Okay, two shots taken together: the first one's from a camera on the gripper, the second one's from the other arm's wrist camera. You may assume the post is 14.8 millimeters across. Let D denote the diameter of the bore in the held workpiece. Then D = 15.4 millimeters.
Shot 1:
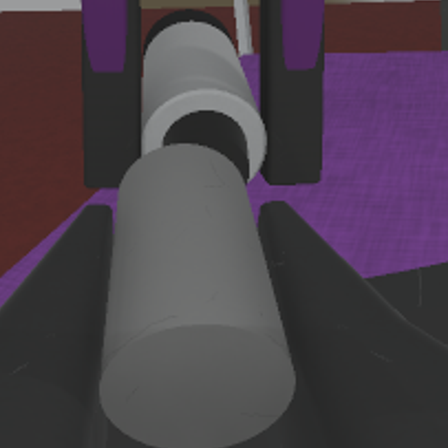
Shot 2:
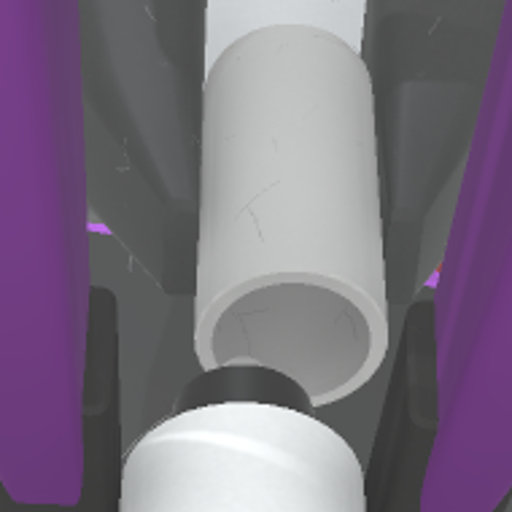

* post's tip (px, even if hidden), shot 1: (211, 192)
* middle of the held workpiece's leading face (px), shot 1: (182, 200)
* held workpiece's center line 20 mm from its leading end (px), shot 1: (189, 281)
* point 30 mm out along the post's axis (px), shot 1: (232, 324)
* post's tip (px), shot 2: (243, 374)
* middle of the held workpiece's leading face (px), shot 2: (291, 343)
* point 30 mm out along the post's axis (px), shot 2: (244, 180)
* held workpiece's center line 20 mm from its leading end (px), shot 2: (289, 209)
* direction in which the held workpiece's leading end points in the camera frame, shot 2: [-0.02, 0.80, -0.59]
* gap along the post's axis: 4 mm
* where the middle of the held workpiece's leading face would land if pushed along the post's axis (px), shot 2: (291, 369)
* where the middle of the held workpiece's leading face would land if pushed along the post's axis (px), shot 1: (181, 187)
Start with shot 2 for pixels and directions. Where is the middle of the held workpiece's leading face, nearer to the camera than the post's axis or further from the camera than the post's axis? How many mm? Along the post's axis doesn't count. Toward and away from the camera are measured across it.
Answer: 1 mm nearer
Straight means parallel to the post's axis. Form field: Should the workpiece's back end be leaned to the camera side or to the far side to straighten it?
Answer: The back end should be leaned 2° to the far side.
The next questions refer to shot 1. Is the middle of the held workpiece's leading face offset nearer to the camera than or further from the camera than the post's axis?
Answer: nearer
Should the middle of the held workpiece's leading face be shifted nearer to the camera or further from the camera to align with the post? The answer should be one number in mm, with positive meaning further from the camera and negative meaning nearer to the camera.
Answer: +1
